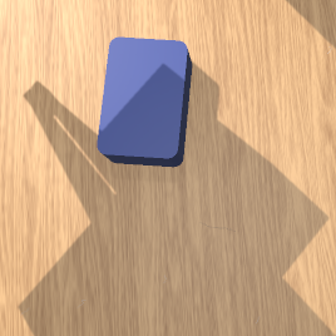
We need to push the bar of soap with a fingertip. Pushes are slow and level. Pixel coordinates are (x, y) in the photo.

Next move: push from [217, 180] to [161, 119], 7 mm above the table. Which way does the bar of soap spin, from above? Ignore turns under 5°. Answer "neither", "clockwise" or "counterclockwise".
clockwise
